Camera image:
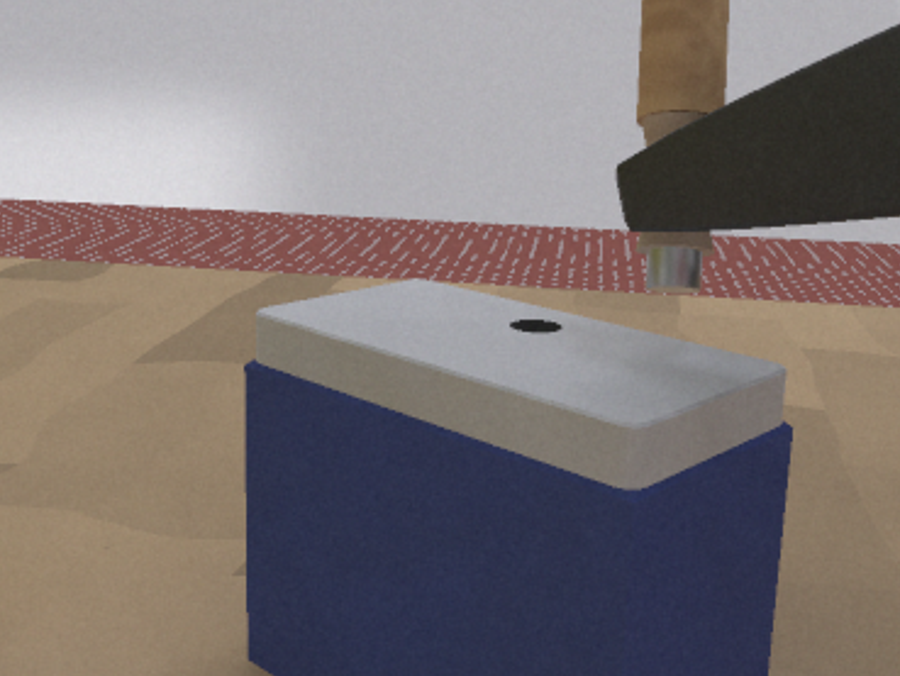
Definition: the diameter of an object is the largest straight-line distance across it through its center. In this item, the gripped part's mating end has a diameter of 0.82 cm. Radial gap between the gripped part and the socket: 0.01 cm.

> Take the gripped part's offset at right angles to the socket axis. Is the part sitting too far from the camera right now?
No

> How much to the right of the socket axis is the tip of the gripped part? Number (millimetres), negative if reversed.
20.6

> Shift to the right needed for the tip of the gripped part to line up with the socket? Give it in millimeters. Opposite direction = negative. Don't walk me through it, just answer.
-20.6

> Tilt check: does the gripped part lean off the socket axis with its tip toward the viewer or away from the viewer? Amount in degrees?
20 deg toward
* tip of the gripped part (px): [673, 290]
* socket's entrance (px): [535, 326]
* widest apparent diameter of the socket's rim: 53 px
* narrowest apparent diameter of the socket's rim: 13 px
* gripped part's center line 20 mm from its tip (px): [678, 159]
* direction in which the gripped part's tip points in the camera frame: [-0.06, 0.99, -0.12]
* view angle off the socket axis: 76 deg
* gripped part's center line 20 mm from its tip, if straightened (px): [683, 155]
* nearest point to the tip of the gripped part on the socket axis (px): [538, 271]
